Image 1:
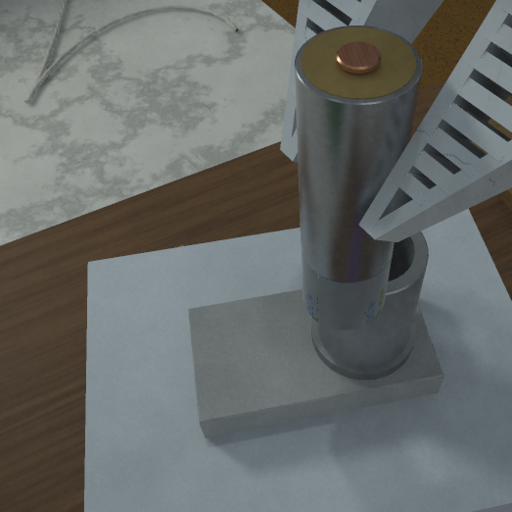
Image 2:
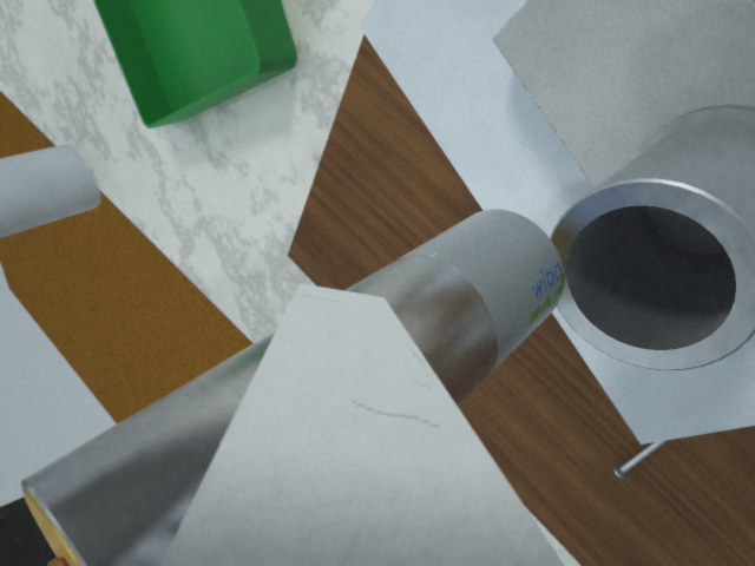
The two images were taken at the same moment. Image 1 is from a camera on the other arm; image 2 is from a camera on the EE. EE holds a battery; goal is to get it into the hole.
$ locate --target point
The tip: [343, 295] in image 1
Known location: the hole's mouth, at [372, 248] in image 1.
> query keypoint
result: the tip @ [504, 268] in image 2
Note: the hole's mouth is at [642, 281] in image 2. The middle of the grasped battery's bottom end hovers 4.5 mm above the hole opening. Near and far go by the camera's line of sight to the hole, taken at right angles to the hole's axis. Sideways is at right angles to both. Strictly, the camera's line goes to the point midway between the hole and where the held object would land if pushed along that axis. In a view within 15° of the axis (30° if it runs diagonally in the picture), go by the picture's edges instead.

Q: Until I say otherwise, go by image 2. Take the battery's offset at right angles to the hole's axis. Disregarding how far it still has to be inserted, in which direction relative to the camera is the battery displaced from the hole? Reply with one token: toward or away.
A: away

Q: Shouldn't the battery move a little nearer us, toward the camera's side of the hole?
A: Yes

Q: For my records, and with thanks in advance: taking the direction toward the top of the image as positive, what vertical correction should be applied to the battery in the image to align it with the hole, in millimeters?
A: -16.1 mm

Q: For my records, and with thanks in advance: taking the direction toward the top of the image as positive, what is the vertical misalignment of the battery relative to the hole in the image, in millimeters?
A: +16.1 mm
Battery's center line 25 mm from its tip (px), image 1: [347, 233]
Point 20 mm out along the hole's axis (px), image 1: [378, 200]
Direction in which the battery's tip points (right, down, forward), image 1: [0.01, 0.59, 0.81]
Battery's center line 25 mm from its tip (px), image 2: [415, 337]
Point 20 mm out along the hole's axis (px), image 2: [592, 344]
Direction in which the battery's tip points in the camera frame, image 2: [0.65, -0.40, 0.65]
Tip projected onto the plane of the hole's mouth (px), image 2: [516, 258]
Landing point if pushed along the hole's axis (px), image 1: [343, 304]

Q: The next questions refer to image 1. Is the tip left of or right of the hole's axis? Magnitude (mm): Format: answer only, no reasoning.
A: 6.6 mm left
